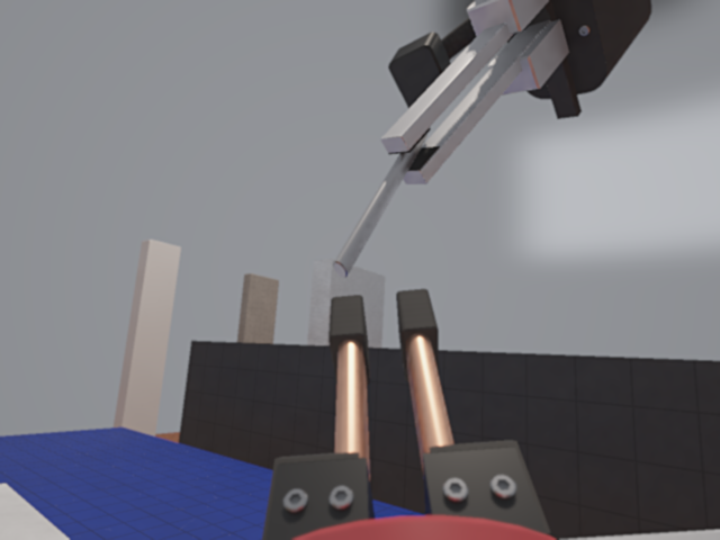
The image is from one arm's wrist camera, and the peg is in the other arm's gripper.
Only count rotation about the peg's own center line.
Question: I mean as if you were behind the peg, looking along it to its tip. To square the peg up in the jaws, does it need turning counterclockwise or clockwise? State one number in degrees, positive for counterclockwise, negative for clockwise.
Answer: -15
